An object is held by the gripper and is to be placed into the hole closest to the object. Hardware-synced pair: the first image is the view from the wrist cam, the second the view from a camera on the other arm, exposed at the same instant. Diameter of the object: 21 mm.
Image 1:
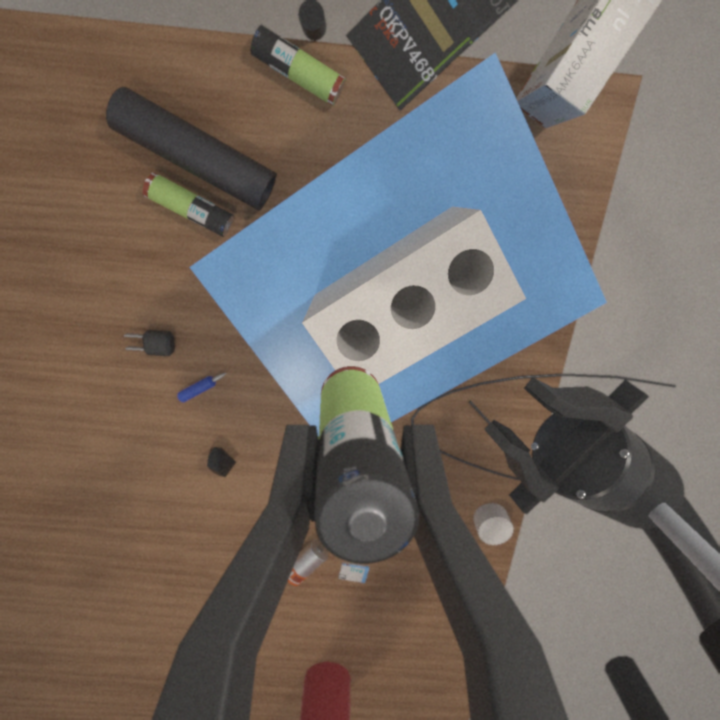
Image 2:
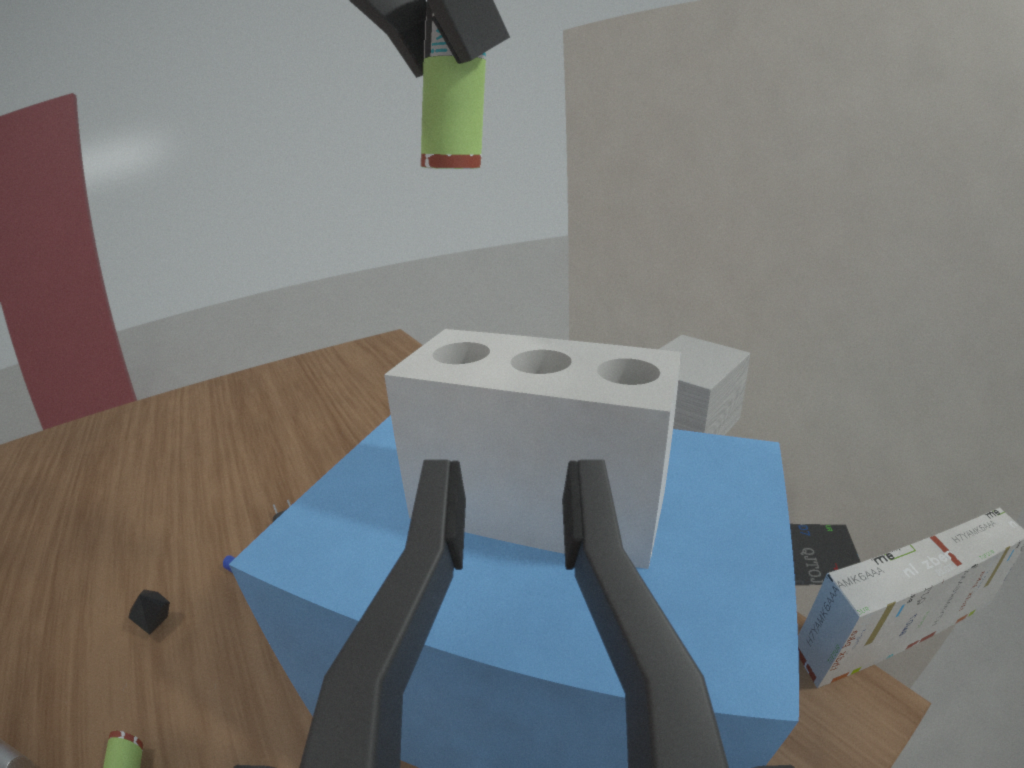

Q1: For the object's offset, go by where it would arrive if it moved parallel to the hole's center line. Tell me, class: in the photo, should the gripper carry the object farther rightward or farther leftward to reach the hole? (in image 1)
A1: It should carry it farther rightward.

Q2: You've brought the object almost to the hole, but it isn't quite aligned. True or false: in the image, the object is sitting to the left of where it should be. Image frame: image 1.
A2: True

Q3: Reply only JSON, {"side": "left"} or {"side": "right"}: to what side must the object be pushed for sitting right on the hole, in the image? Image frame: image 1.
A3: {"side": "right"}

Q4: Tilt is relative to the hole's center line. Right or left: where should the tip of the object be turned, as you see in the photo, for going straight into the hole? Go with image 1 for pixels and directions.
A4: right

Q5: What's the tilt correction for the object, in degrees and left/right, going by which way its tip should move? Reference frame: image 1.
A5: 4° right

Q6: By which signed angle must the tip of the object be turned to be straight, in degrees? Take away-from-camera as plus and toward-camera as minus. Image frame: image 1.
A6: -4°

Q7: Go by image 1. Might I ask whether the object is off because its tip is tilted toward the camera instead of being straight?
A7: No

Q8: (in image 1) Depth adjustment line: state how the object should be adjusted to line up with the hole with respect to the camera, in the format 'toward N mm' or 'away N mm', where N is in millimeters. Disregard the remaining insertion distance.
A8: away 2.6 mm

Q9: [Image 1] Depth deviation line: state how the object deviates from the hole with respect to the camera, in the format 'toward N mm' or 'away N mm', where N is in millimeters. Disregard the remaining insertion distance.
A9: toward 2.6 mm

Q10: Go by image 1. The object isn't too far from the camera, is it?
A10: No, it isn't.
